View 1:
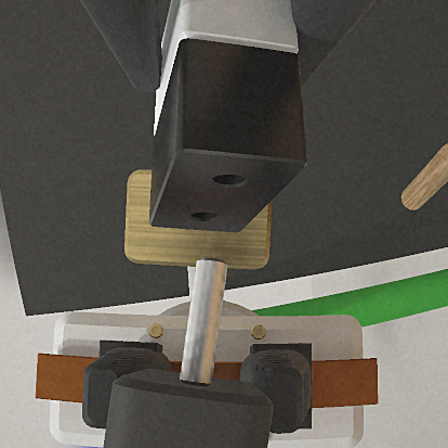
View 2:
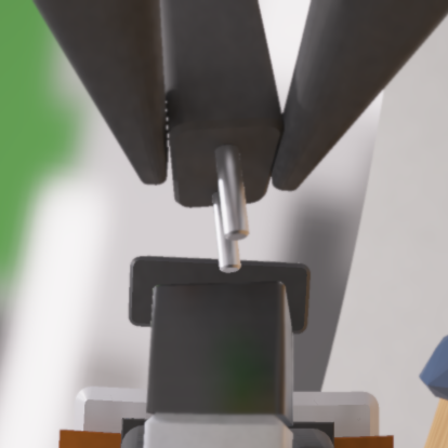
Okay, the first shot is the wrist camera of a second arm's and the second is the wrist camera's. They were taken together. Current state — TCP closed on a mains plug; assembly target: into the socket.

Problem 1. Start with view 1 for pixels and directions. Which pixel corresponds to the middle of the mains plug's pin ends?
(212, 270)
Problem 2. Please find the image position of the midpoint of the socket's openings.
(215, 200)
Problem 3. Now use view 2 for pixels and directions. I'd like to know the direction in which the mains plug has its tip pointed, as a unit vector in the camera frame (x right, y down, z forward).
[0.08, 0.95, -0.29]
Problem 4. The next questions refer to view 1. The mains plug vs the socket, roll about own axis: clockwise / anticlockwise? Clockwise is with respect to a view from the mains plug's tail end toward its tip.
Anticlockwise
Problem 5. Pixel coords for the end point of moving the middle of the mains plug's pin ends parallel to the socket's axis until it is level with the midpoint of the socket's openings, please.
(213, 195)
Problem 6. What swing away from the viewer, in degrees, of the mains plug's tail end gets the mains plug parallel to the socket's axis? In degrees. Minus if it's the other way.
-2.4
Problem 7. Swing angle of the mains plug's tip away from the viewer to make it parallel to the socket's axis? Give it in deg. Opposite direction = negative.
+2.4
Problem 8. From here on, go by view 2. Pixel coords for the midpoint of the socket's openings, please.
(235, 315)
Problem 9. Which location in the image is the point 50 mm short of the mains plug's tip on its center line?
(209, 49)
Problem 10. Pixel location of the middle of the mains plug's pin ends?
(233, 255)
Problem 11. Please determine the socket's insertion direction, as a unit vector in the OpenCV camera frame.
[-0.04, 0.94, -0.33]
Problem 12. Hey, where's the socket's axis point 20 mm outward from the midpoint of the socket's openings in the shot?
(236, 212)
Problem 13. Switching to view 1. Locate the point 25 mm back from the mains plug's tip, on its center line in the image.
(190, 427)
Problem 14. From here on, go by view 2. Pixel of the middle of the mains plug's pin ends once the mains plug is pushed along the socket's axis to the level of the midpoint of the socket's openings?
(232, 319)
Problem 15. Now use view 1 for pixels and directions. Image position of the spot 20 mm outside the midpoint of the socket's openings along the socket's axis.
(213, 320)
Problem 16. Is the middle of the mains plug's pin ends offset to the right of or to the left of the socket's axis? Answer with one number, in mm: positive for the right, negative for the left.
-0.3
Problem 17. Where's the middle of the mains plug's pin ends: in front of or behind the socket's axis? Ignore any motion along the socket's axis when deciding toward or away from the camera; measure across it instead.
In front
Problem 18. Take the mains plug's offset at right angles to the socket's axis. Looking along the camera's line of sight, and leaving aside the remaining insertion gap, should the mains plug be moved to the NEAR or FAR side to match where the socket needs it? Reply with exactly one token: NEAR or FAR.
FAR
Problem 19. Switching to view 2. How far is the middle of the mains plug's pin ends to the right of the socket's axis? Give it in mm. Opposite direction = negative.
-0.5
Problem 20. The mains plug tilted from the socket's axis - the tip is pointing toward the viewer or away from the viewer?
Away
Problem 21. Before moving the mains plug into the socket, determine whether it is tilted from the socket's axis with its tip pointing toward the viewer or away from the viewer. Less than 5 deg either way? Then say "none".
none
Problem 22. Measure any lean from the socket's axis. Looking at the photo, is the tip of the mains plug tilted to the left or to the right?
To the right.
